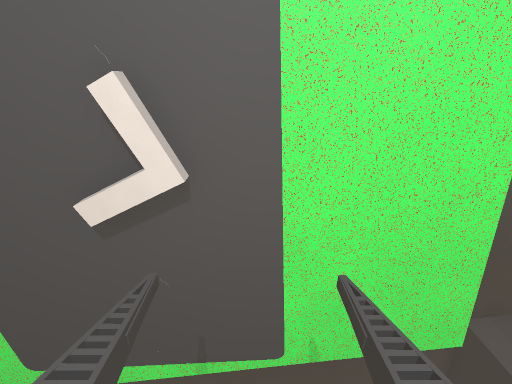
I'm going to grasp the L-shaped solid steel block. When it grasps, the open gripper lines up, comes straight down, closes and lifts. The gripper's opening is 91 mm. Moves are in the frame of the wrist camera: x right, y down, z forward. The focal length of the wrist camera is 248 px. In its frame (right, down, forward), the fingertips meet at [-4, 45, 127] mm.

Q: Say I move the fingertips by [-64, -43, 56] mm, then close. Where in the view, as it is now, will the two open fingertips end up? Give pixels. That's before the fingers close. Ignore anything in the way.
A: [101, 193] and [225, 195]

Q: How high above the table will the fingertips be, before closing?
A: 8 mm

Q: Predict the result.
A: A finger hits the L-shaped solid steel block on the way in.

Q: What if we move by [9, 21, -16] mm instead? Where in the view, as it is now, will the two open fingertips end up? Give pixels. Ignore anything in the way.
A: [165, 338] and [369, 339]

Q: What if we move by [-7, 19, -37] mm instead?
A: [97, 369] and [351, 369]

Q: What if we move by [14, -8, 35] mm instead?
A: [201, 247] and [340, 249]

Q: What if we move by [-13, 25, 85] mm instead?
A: [182, 273] and [289, 274]

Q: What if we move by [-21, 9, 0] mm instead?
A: [116, 296] and [296, 297]

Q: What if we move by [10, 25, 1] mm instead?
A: [179, 327] and [356, 328]

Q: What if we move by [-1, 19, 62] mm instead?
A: [189, 275] and [309, 276]
